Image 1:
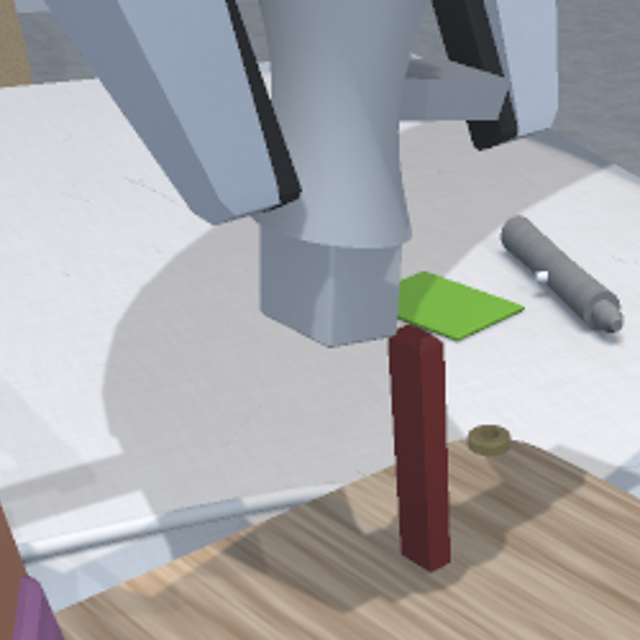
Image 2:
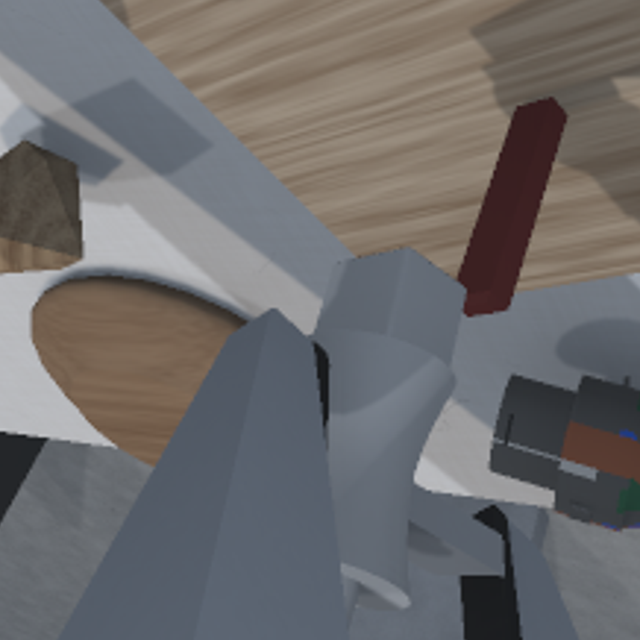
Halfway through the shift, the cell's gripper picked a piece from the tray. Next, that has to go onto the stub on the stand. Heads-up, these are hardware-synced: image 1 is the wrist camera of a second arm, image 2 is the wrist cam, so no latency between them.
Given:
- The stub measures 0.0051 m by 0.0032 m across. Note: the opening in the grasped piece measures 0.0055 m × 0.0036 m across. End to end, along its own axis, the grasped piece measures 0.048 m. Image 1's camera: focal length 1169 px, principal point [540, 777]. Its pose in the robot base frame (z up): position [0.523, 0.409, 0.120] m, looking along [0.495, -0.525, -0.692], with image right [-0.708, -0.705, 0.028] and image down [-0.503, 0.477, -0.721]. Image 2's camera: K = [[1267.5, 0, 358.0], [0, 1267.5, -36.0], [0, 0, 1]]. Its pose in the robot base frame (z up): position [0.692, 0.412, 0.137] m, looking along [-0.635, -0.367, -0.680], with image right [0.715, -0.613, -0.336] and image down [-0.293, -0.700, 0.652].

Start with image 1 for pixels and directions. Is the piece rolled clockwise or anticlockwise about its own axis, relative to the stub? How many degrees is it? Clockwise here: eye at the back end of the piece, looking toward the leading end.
2° anticlockwise
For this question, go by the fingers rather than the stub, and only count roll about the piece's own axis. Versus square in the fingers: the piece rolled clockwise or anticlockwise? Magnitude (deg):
0°
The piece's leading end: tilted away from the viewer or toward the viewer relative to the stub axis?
toward
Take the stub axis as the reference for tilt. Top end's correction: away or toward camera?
toward
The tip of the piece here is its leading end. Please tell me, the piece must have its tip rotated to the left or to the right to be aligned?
To the right.
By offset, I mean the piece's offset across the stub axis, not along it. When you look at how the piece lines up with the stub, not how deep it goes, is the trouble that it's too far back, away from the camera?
No
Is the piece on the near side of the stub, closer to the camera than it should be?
Yes
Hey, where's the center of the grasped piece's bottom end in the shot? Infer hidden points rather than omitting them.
[328, 325]
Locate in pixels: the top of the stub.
[415, 331]
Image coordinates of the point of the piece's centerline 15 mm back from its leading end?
[334, 146]
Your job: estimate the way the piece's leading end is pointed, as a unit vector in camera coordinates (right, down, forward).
[-0.15, 0.78, 0.61]
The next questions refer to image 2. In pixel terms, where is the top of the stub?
[476, 310]
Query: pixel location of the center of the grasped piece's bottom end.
[400, 274]
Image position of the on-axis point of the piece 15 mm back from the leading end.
[360, 433]
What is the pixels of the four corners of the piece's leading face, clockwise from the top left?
[331, 261], [410, 244], [470, 288], [390, 302]
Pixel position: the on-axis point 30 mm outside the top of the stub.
[376, 618]
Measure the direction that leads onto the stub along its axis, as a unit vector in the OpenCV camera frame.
[0.34, -0.65, 0.68]
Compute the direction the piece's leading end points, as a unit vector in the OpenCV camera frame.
[0.25, -0.76, 0.61]
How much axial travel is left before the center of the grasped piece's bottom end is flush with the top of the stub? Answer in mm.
3.6 mm
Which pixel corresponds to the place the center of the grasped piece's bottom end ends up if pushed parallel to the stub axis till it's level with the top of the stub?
[411, 243]
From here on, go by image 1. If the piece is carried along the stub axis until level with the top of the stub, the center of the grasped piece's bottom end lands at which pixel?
[331, 362]
